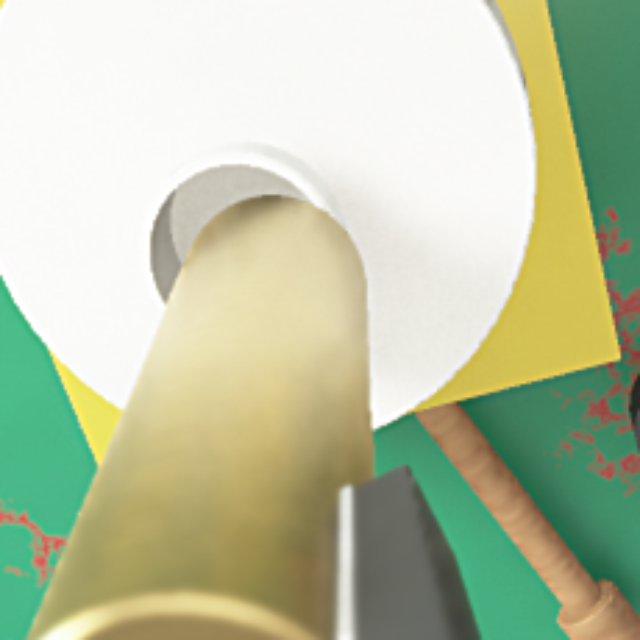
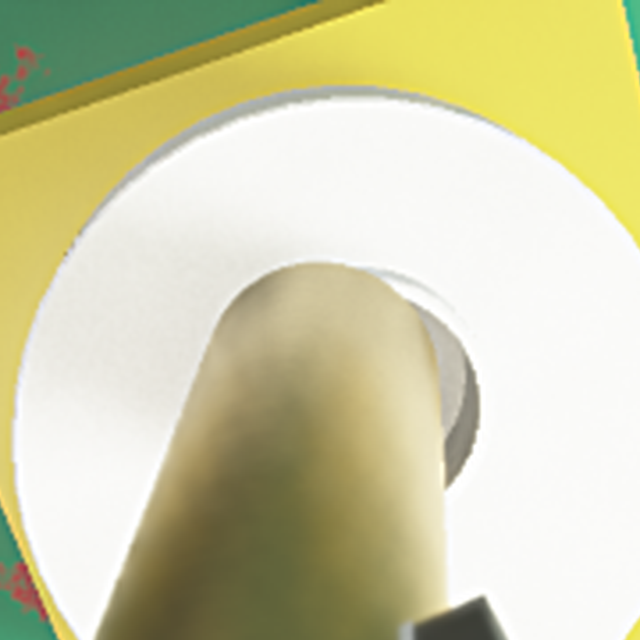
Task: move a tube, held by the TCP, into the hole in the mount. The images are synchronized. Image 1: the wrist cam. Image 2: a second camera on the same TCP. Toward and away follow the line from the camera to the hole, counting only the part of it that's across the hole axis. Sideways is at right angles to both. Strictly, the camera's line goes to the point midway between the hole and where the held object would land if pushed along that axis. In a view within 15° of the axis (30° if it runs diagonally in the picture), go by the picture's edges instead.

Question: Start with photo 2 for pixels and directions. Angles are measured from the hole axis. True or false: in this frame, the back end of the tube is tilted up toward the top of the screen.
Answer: False
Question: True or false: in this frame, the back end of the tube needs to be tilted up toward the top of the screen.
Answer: True
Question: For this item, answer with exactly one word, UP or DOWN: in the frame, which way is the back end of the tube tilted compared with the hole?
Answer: DOWN
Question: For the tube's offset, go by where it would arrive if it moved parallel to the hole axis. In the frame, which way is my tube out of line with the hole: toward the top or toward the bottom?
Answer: top
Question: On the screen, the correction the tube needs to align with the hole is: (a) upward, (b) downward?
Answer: (b) downward
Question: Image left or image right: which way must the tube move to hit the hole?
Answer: Image right
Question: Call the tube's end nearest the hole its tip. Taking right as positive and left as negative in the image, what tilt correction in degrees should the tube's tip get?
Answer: -5°
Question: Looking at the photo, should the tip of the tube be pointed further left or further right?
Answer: It should be pointed further left.
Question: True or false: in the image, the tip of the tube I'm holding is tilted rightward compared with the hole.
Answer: True
